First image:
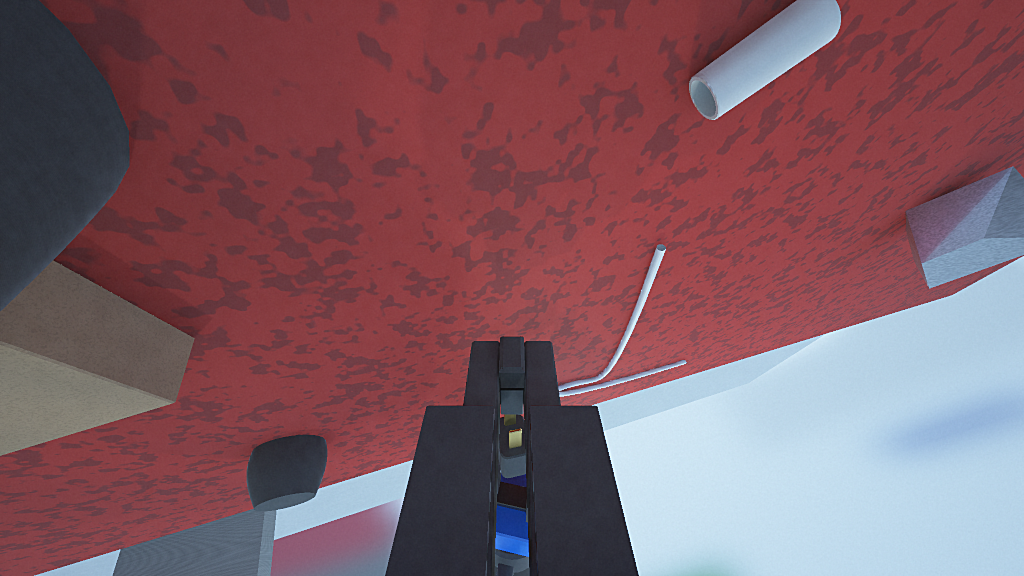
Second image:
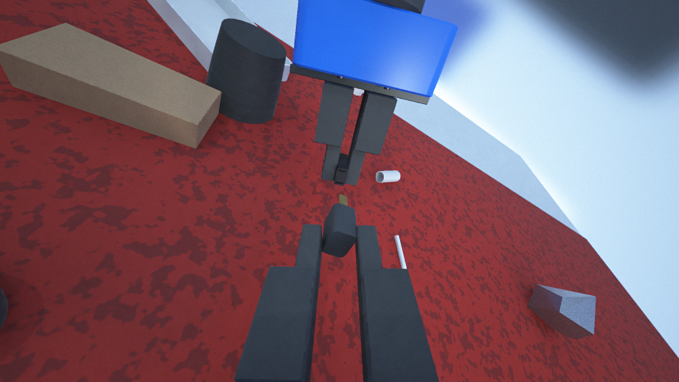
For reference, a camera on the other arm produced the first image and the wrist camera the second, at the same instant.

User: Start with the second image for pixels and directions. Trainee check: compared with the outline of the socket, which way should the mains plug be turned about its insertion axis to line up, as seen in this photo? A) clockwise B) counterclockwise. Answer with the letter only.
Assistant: B
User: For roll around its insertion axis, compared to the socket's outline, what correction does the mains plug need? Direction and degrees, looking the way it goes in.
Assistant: Counterclockwise 12°
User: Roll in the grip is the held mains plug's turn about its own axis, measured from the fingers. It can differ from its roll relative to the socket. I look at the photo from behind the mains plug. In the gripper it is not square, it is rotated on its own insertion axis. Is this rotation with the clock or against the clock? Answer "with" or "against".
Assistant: with
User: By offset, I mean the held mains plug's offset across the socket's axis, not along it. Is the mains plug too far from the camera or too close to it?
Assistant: Too far from the camera, by 5 mm.
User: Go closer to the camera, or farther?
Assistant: Closer.
